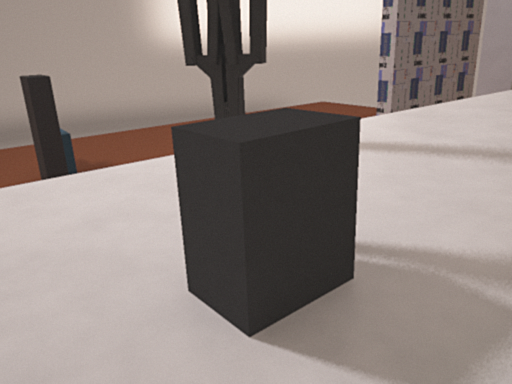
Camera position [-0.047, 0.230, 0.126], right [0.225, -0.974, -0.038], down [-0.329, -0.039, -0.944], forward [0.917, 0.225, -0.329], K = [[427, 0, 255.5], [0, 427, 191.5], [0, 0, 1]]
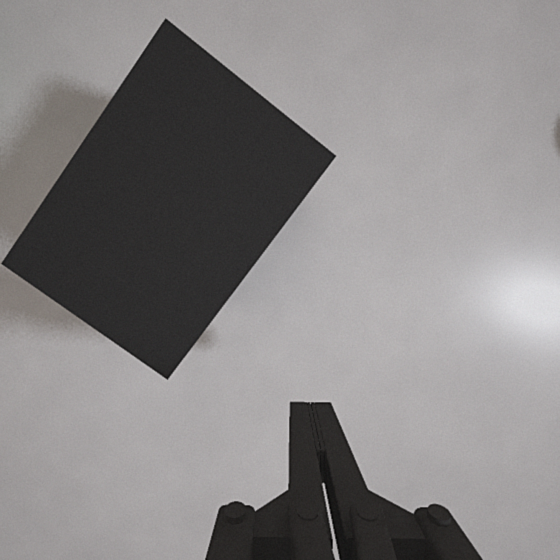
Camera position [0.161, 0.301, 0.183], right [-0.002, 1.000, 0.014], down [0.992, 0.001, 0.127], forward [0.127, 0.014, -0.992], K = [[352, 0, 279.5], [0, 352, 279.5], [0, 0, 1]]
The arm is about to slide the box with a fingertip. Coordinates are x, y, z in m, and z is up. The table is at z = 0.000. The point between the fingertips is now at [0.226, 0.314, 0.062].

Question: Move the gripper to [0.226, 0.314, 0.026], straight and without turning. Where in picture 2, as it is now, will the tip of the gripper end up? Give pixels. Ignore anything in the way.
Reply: [302, 376]

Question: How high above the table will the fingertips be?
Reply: 0.026 m

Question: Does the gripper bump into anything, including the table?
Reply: No.

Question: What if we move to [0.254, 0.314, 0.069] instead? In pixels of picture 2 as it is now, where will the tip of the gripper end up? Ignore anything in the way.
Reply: [311, 499]

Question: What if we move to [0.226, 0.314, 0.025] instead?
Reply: [302, 375]

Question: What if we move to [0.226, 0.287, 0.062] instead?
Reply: [235, 415]

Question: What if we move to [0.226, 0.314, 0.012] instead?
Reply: [300, 365]

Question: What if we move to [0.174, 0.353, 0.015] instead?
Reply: [383, 262]

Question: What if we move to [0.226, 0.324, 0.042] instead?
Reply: [330, 391]

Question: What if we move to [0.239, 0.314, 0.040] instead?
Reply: [304, 418]
